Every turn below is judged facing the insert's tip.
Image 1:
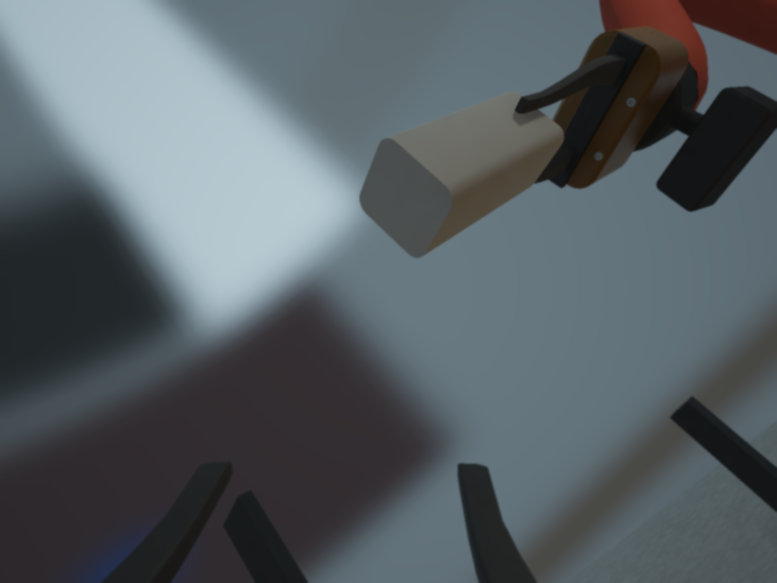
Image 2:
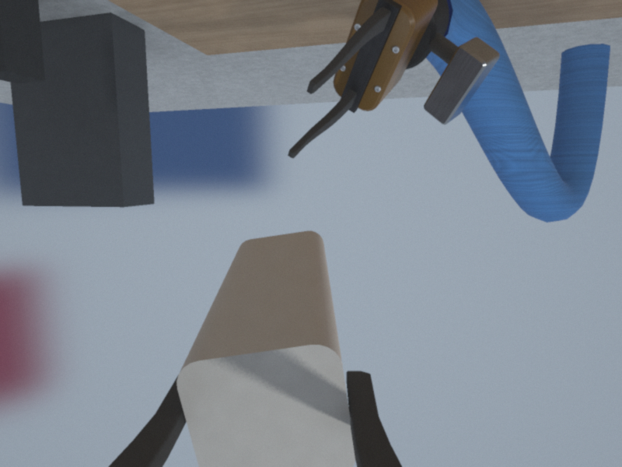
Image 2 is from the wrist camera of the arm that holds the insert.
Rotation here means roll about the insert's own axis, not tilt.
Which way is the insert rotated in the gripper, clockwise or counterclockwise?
Clockwise
